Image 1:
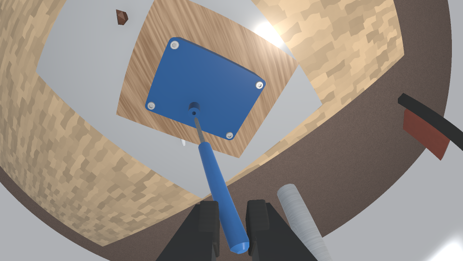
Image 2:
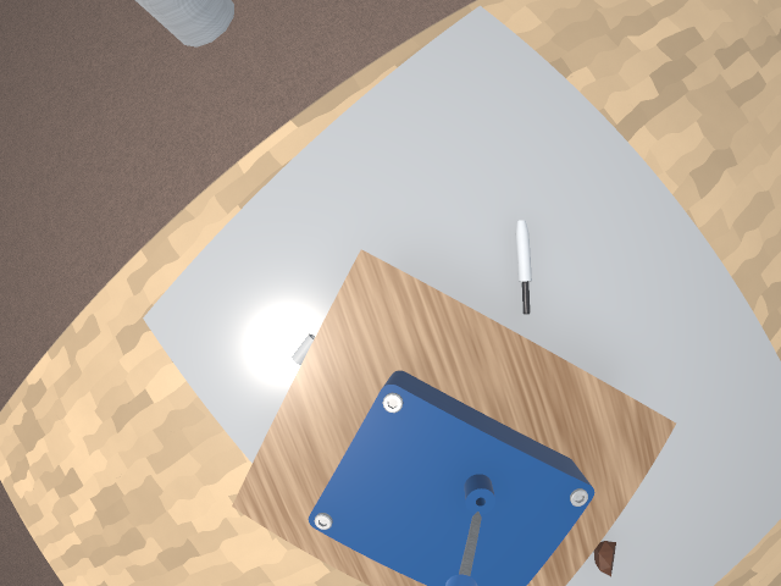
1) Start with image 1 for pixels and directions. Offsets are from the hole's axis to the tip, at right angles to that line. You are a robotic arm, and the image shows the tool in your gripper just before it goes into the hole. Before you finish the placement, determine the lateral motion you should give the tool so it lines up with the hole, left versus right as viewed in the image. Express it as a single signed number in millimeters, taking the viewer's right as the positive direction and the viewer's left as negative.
-1 mm
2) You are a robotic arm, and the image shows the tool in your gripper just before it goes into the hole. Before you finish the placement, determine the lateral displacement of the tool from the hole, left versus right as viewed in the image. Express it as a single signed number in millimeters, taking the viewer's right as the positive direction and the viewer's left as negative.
+1 mm
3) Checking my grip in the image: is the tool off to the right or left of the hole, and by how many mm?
Right, 1 mm
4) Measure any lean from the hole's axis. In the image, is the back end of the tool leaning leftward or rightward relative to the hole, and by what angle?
Rightward, 9°
